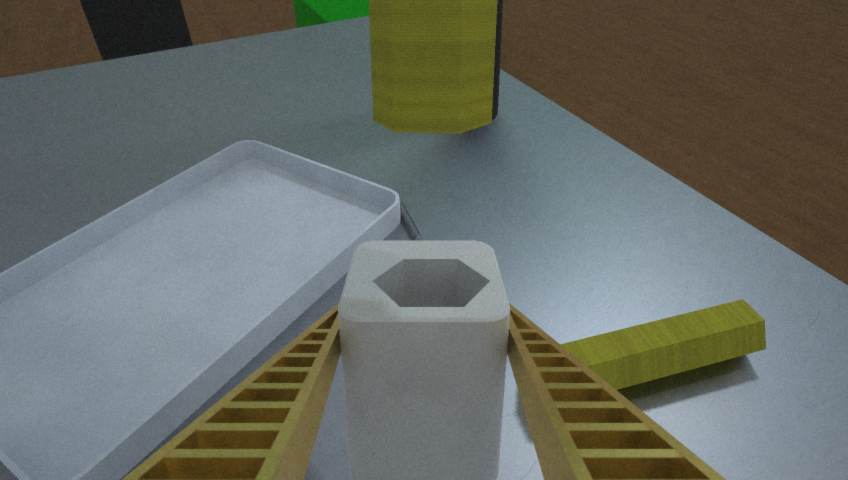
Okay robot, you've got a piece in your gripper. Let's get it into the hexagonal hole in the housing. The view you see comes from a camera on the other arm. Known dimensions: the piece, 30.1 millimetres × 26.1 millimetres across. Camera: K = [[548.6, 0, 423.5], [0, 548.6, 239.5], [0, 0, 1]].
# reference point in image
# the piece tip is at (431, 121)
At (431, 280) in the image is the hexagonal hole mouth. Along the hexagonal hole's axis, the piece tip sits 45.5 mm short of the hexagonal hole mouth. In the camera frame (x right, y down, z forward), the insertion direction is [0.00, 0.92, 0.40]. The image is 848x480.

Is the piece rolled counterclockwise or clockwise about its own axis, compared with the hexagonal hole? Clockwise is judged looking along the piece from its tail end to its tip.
clockwise

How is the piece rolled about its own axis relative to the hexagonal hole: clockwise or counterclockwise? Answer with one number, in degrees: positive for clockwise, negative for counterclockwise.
6.0

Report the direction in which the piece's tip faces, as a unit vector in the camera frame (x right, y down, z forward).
[0.00, 0.92, 0.40]

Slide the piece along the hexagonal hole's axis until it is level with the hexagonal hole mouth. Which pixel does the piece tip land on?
(430, 281)

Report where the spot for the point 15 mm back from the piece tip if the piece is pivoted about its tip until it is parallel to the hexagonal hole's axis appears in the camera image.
(432, 59)

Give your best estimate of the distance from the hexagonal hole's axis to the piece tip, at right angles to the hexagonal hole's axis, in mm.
0.3
